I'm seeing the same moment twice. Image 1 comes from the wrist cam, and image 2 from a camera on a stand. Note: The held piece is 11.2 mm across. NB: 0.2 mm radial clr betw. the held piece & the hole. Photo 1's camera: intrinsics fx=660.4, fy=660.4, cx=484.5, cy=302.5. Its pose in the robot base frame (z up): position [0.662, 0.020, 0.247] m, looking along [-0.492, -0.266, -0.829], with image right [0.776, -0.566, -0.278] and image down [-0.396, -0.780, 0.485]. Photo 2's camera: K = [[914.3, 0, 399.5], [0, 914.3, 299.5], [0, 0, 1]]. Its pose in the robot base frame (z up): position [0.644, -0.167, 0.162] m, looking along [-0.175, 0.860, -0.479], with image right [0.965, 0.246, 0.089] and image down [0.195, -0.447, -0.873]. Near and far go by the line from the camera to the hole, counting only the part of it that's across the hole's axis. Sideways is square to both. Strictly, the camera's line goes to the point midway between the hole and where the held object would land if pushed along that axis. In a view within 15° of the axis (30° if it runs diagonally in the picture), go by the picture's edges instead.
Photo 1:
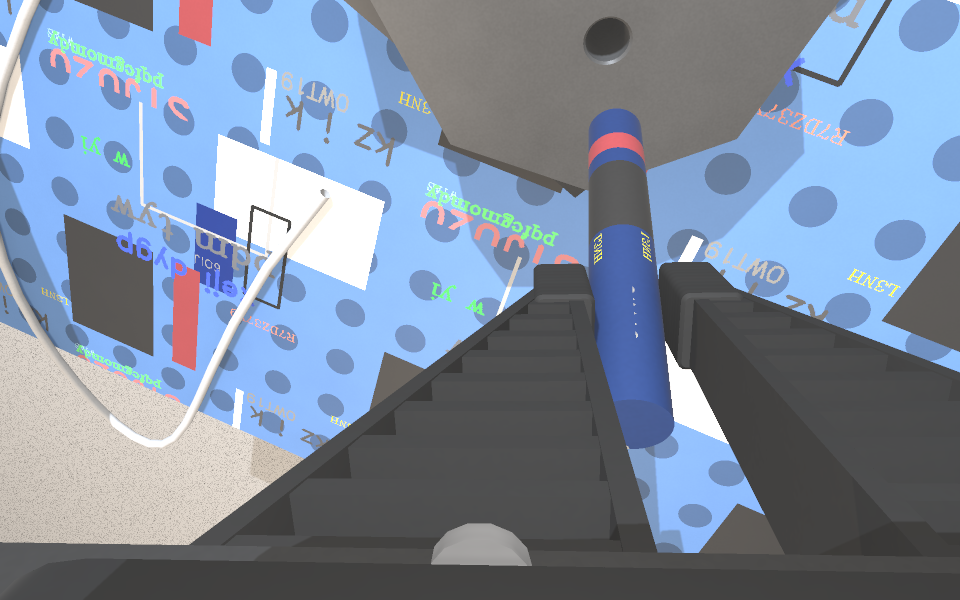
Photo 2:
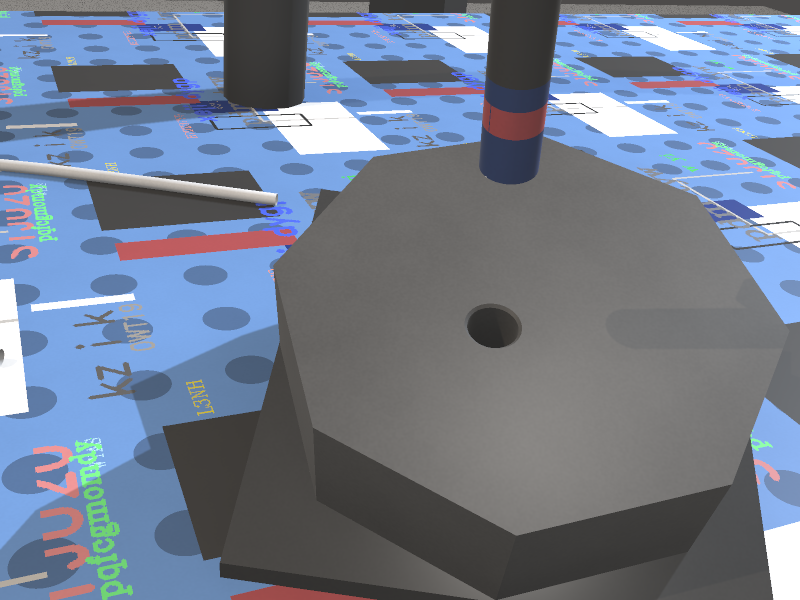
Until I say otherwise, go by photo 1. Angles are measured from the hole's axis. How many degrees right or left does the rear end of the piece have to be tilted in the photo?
5° right.
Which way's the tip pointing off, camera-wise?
Away from the camera.
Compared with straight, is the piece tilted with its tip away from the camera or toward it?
It's tilted with its tip away from the camera.
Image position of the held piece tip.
(614,132)
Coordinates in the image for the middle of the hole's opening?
(607,41)
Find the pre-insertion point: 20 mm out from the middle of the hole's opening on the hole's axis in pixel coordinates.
(617,77)
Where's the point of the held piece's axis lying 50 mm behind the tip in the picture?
(623,292)
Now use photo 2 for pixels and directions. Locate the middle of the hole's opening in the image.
(493,325)
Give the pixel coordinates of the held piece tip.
(508,166)
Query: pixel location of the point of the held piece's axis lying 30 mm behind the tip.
(524,17)
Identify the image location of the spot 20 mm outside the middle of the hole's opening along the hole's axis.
(505,264)
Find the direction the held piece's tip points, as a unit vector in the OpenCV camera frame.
[0.00, 0.71, 0.71]
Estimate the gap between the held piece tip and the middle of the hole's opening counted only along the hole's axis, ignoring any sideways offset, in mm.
44.3 mm
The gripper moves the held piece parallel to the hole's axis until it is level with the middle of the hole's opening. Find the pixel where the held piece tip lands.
(481,316)
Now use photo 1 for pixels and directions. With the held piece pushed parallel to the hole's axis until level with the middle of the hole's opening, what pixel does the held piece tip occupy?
(594,43)
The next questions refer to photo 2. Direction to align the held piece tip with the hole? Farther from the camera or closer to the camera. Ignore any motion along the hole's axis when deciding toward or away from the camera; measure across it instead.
closer
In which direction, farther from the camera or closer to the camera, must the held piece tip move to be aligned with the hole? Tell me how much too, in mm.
closer, 2.0 mm
